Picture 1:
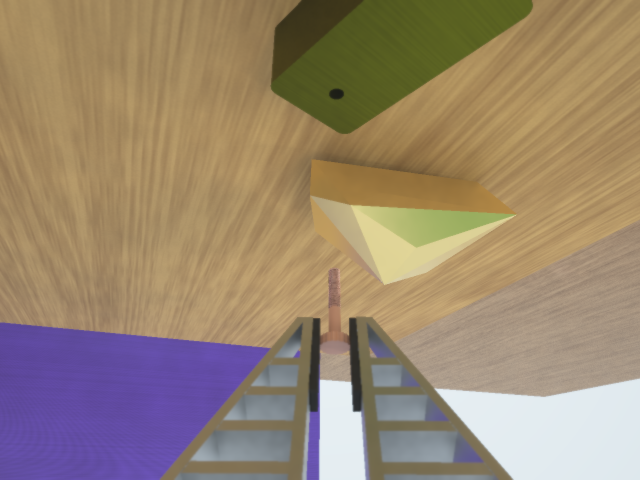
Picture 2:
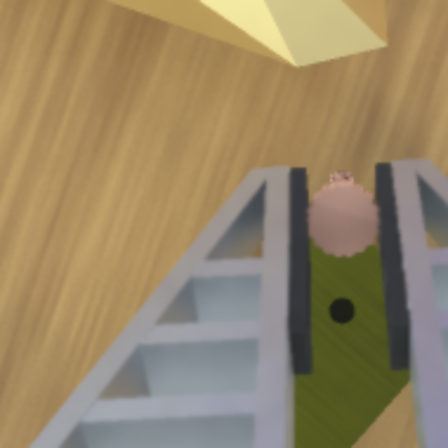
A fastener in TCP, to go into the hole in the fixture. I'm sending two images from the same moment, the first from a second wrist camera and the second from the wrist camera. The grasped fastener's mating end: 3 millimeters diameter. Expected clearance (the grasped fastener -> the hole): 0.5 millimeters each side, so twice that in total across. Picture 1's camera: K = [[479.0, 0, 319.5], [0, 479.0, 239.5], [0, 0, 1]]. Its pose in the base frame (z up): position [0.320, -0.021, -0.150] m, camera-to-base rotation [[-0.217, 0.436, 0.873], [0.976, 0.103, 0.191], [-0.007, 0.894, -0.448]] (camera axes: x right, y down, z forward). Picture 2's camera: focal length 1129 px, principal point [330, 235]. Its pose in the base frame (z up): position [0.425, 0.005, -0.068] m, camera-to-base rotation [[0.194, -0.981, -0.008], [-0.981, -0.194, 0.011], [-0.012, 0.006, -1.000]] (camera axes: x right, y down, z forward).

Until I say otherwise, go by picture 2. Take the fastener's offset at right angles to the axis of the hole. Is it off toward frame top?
Yes

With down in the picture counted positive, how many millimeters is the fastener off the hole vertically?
-17.8 mm

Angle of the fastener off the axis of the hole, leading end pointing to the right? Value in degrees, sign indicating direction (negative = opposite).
-1

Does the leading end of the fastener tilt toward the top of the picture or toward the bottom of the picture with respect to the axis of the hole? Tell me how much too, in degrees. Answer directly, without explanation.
Up, 12°

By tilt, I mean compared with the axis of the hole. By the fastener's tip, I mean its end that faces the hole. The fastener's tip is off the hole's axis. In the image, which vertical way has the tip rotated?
Up

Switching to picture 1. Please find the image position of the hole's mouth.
[336, 94]

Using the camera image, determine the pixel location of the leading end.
[334, 270]

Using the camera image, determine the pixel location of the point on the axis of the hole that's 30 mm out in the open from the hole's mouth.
[337, 191]

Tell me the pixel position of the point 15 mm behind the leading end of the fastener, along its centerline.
[334, 322]

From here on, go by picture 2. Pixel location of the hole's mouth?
[342, 310]

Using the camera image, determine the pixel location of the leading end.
[341, 182]

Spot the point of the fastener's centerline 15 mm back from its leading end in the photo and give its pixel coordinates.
[342, 208]

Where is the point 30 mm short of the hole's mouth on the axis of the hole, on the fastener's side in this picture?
[341, 327]

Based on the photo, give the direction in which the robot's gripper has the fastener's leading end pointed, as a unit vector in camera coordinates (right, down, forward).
[0.00, -0.22, 0.98]

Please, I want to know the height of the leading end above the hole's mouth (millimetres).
42.6 mm

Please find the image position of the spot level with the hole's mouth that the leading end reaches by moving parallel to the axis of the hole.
[341, 194]

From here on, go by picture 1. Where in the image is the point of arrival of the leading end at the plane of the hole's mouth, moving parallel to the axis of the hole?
[333, 137]

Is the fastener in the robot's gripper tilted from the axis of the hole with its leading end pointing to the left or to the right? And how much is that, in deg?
0°

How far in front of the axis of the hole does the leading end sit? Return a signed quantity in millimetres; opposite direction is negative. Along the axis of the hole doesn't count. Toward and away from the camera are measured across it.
-17.8

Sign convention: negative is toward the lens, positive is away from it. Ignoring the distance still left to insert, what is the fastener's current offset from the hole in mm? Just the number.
17.8

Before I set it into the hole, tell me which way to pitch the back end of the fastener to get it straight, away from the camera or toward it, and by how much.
Away from the camera by 12°

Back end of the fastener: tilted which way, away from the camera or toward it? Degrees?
Toward the camera, 12°
